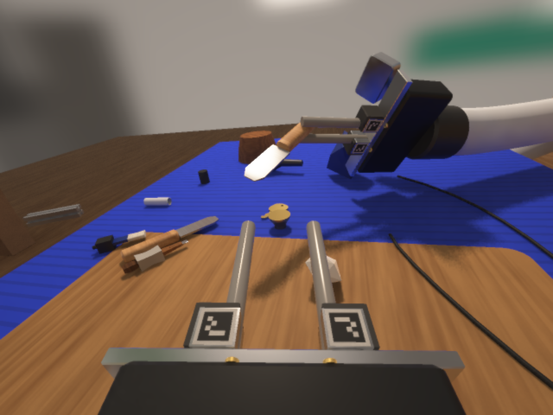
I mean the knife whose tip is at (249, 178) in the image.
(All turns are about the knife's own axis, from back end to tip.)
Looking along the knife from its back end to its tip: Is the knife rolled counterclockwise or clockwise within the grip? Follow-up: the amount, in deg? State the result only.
Clockwise, 8.3 degrees
